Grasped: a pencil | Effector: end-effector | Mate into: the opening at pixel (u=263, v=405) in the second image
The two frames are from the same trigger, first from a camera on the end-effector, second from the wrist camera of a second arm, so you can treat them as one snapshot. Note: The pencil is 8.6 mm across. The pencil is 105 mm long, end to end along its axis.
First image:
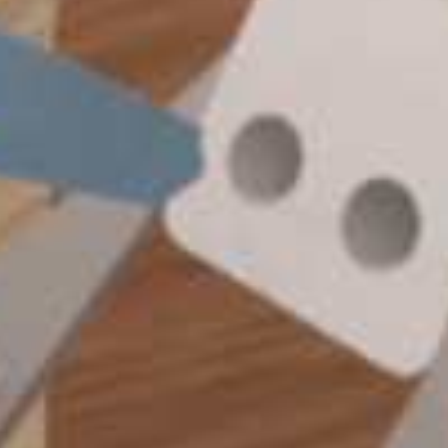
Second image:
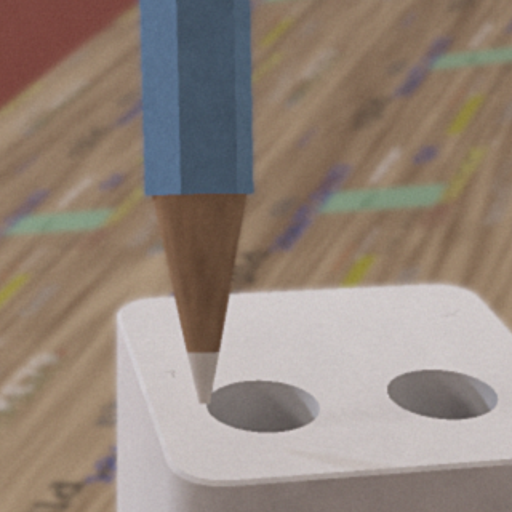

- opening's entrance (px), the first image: [265, 159]
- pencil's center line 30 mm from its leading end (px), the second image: [195, 11]
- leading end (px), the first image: [203, 172]
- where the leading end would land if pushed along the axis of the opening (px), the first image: [212, 166]

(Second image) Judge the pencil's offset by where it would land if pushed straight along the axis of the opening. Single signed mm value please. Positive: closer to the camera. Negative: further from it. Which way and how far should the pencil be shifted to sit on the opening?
-4
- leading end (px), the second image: [204, 403]
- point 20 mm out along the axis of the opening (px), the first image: [181, 218]

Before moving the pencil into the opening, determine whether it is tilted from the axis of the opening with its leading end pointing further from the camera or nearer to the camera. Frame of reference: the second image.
nearer

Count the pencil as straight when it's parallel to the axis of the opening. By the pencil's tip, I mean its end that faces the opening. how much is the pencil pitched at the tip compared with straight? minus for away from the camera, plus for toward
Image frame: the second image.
+21°
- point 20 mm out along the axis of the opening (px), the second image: [275, 170]
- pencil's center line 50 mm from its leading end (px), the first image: [42, 115]

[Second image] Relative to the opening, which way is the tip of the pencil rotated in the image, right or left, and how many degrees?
Right, 3 degrees

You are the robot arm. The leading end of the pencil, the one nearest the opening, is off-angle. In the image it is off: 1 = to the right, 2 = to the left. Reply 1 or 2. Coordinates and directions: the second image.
1
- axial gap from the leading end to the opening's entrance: 2 mm
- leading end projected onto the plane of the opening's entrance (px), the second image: [203, 429]
